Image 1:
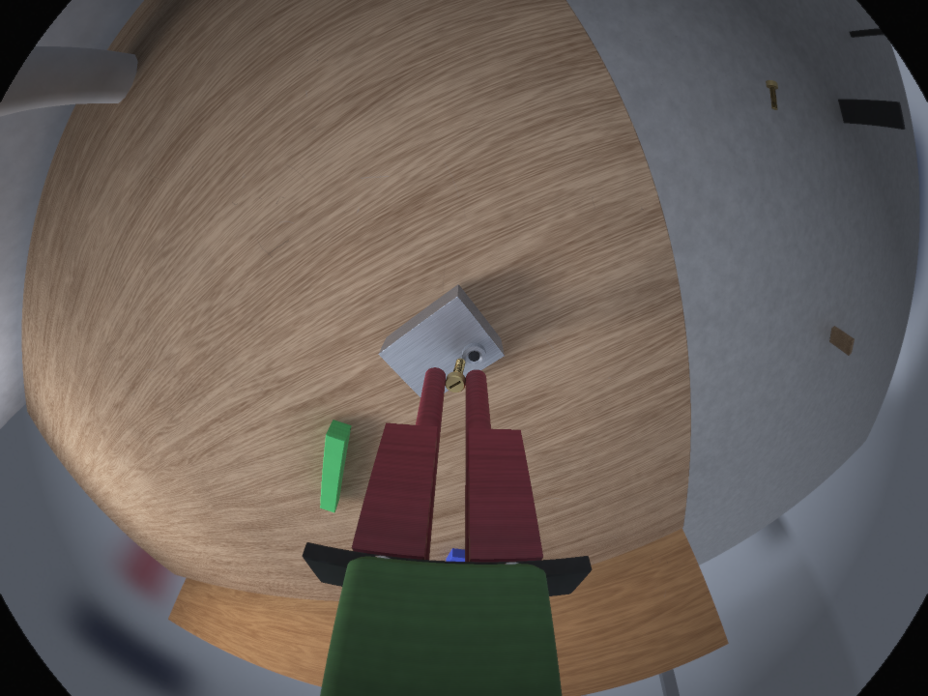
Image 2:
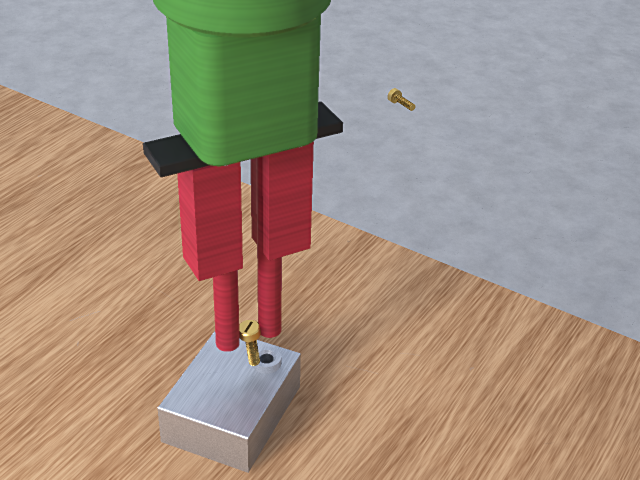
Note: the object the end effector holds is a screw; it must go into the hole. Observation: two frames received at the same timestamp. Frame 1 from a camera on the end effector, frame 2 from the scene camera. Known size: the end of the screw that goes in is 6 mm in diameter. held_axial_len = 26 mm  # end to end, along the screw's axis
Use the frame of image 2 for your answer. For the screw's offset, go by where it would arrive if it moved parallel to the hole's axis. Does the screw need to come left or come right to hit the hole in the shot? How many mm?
Right, 6.3 mm
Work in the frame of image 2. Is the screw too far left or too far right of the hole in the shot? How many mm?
Left, 6.3 mm
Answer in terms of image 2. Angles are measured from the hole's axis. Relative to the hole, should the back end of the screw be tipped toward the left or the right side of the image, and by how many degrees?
Toward the right side, 6.0 degrees
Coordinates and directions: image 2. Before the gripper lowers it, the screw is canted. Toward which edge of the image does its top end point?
Left
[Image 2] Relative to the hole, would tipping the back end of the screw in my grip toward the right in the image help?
Yes
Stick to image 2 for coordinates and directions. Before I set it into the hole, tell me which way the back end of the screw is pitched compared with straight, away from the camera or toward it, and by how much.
Toward the camera by 2.3°
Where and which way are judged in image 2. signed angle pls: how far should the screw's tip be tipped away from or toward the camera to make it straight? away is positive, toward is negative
-2.3°
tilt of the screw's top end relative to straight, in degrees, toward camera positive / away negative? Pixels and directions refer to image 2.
+2.3°
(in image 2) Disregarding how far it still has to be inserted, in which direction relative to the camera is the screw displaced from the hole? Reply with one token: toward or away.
toward
